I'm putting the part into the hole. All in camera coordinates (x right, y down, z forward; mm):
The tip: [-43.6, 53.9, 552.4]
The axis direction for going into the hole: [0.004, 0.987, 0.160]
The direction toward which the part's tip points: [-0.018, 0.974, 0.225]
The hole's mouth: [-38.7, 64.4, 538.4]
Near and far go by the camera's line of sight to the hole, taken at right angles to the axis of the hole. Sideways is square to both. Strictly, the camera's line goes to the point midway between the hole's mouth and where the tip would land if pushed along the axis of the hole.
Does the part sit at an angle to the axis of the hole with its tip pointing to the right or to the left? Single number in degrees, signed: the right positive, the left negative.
-1
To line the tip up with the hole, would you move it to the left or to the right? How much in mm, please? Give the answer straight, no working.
Right, 3.6 mm
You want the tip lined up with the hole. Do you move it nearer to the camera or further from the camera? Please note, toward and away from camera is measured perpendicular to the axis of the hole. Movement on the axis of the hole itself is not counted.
Nearer
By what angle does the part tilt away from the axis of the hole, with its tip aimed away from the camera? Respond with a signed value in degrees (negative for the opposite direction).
4
